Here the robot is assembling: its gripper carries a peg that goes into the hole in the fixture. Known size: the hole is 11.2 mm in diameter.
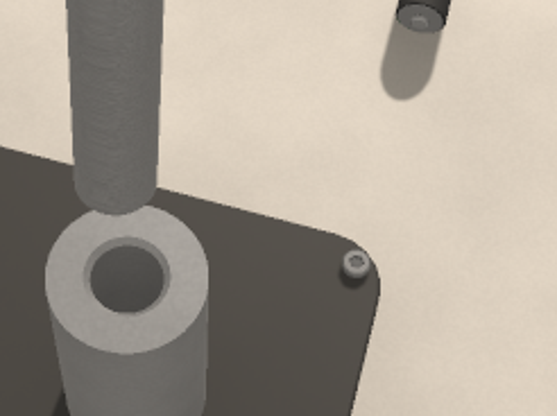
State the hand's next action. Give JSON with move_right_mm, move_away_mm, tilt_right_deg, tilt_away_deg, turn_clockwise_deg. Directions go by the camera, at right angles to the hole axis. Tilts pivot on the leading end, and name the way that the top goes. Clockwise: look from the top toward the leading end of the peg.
{"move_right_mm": 0.4, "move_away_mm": 5.4, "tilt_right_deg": -2, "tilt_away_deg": -3, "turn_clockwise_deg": 0}
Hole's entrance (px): (126, 276)
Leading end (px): (115, 179)
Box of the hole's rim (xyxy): [89, 242, 163, 310]
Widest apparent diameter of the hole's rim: 74 px
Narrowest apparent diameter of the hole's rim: 68 px
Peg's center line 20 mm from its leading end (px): (115, 88)
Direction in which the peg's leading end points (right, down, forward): [0.01, 0.59, 0.80]
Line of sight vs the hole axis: 25 degrees
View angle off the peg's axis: 32 degrees
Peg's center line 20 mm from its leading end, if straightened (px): (108, 96)
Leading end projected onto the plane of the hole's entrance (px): (126, 309)
